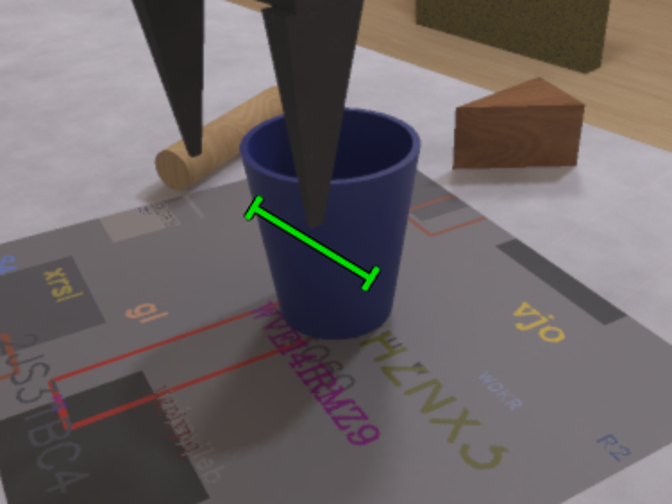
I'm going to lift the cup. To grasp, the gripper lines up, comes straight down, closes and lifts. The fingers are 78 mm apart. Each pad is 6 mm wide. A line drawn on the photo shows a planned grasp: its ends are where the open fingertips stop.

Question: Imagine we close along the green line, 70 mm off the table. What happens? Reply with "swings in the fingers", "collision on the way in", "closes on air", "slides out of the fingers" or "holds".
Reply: collision on the way in
